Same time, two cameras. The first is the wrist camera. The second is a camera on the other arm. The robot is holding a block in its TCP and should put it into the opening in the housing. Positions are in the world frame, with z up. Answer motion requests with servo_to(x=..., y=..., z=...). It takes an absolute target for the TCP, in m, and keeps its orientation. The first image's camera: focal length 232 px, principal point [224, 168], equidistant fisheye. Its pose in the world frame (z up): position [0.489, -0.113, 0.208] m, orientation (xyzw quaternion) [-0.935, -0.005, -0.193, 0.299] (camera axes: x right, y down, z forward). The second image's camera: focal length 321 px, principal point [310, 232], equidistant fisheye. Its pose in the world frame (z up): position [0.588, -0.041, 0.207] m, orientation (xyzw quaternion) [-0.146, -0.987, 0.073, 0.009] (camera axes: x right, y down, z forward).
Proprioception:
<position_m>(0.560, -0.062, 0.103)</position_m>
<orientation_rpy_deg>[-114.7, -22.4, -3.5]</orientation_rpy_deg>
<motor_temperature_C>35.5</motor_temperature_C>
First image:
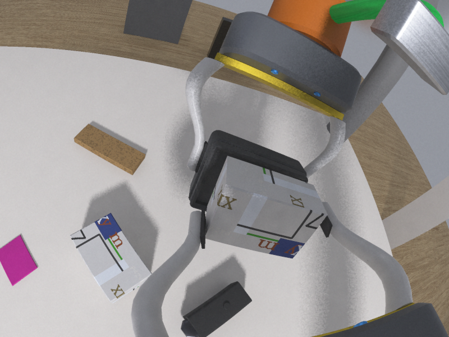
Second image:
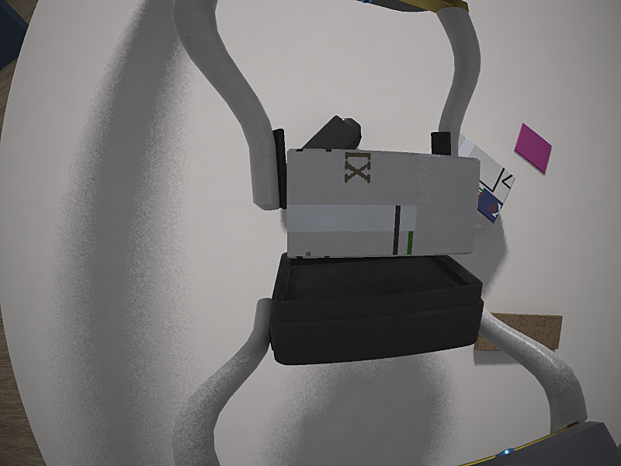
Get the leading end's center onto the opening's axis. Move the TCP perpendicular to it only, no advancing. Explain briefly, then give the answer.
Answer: Now at (0.560, -0.062, 0.103)
Move by (-0.002, -0.003, -0.008)
x: 0.560 - 0.002 = 0.558
y: -0.062 - 0.003 = -0.065
z: 0.103 - 0.008 = 0.095
So: servo_to(x=0.558, y=-0.065, z=0.095)
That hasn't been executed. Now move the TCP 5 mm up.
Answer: servo_to(x=0.560, y=-0.062, z=0.108)
